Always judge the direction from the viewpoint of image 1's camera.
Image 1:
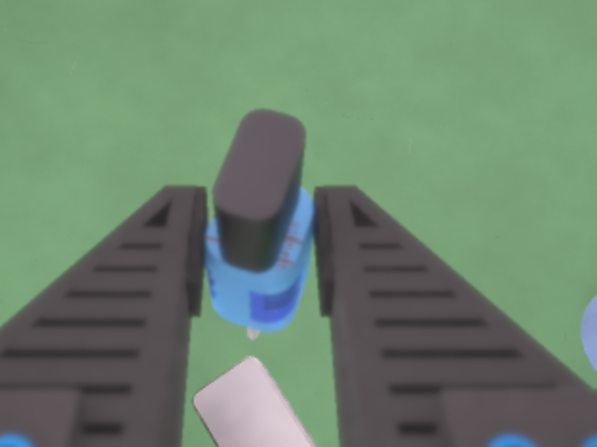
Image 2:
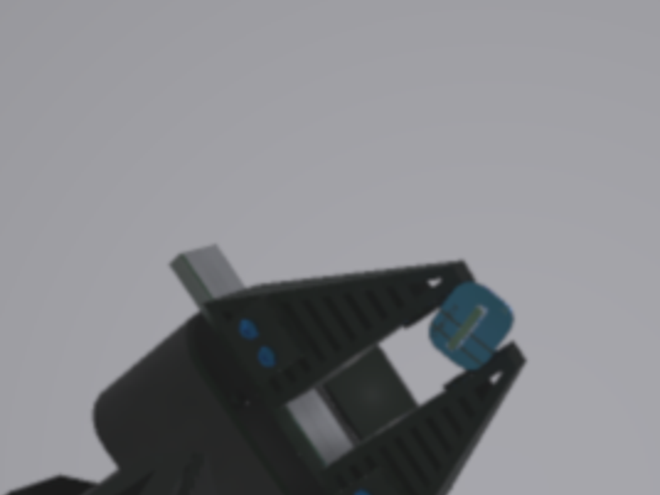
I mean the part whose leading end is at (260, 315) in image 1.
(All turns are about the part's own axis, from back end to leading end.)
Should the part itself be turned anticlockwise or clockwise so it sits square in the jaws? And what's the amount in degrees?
19 degrees anticlockwise
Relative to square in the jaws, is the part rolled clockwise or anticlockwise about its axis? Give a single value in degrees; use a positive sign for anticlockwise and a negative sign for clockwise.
-19
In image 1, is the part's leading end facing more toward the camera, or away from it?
away
